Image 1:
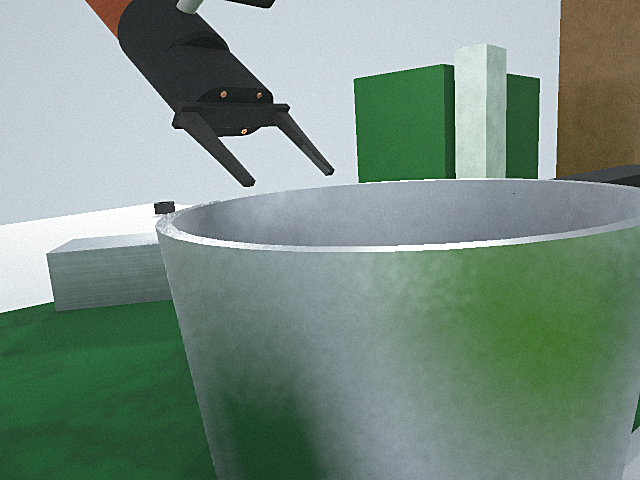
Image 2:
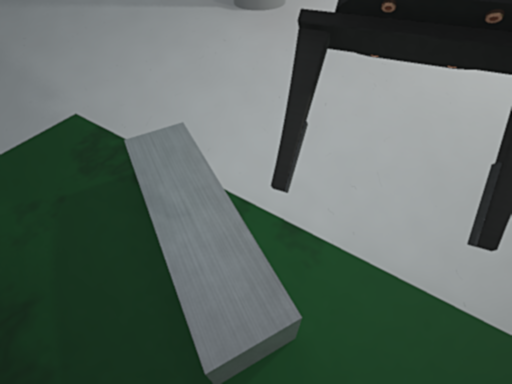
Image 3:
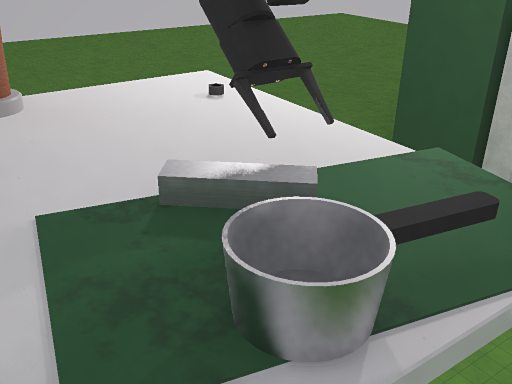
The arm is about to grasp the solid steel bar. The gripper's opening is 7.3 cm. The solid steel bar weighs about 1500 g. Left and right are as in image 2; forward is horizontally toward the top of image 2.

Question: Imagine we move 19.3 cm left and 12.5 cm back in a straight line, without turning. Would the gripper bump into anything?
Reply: Yes
